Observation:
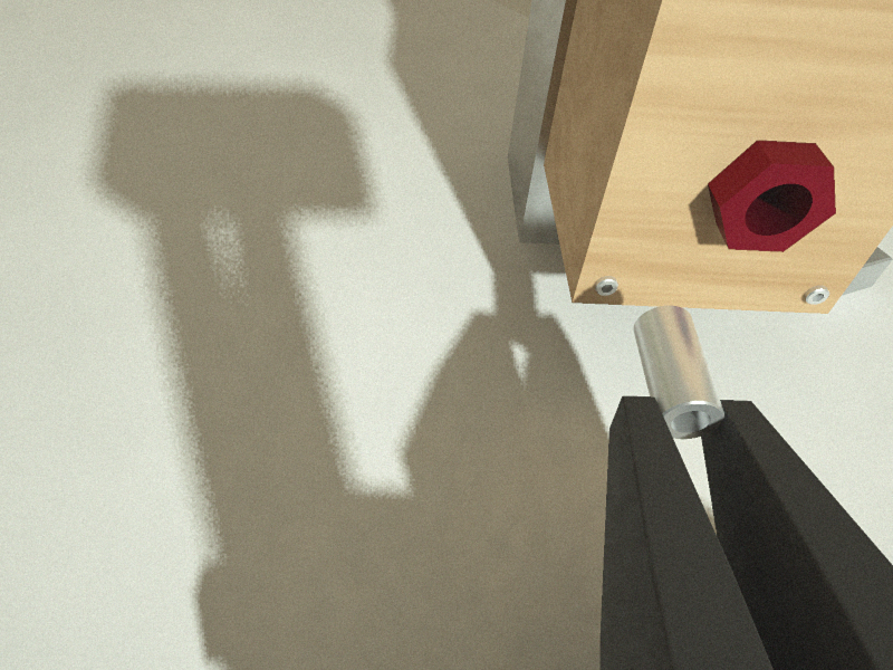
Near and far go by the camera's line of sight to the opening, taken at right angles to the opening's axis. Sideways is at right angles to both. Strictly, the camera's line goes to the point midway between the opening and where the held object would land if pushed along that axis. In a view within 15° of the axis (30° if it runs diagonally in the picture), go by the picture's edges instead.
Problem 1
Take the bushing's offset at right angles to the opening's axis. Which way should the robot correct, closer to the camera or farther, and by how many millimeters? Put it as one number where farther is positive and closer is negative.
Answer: -3.5 mm

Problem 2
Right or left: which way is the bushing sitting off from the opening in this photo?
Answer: left

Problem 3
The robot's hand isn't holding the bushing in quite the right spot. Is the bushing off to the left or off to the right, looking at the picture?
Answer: It's off to the left.
